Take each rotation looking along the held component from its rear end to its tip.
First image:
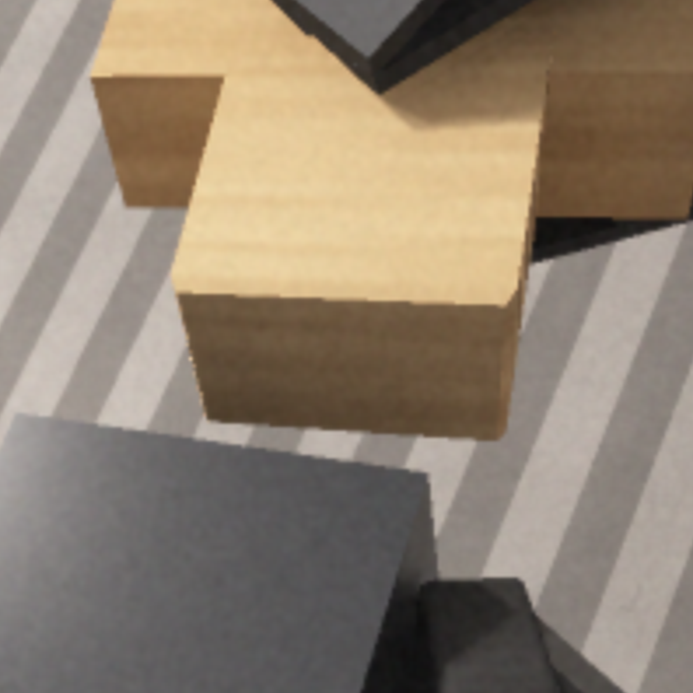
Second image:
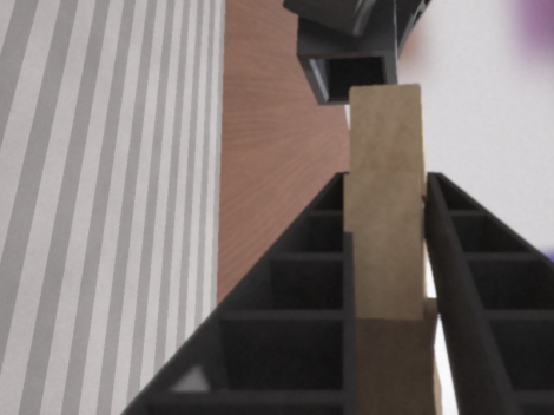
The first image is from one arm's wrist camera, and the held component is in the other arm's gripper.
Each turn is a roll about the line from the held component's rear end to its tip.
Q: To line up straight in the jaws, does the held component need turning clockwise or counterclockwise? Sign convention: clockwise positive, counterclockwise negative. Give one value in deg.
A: +10
